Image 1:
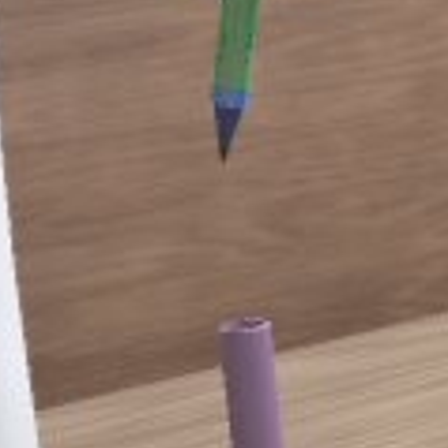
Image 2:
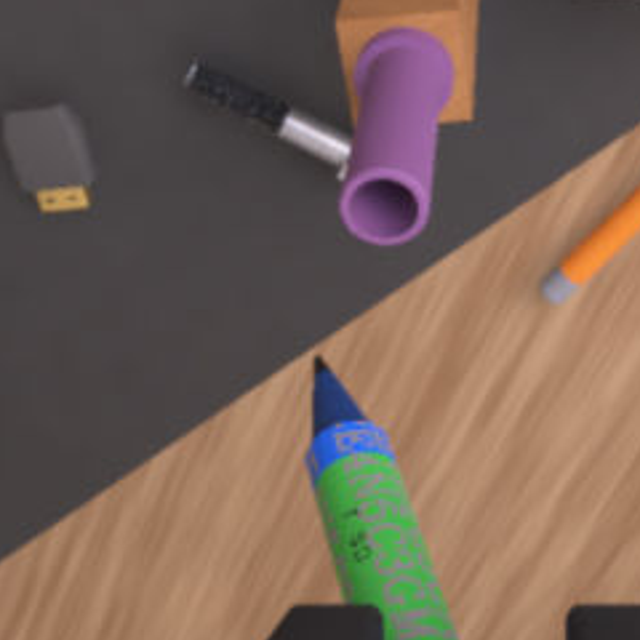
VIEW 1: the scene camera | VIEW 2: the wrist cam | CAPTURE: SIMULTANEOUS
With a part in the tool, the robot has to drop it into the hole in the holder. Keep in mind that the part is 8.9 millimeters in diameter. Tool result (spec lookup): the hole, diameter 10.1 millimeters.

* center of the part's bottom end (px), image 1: (222, 162)
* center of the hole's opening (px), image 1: (243, 325)
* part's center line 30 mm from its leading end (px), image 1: (236, 40)
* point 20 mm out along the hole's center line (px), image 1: (234, 244)
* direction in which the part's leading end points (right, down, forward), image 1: [-0.08, 0.84, 0.53]
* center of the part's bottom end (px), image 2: (317, 358)
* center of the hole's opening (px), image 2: (383, 208)
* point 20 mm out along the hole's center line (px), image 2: (370, 291)
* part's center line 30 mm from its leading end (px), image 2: (381, 561)
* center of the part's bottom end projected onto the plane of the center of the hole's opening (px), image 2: (352, 182)
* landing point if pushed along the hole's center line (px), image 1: (240, 320)
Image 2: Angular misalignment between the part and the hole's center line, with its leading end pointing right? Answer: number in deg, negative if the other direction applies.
-19
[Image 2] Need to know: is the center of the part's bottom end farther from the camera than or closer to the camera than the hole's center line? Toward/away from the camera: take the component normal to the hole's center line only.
closer
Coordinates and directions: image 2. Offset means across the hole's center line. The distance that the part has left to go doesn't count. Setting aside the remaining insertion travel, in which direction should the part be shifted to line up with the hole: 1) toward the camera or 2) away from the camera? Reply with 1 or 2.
2
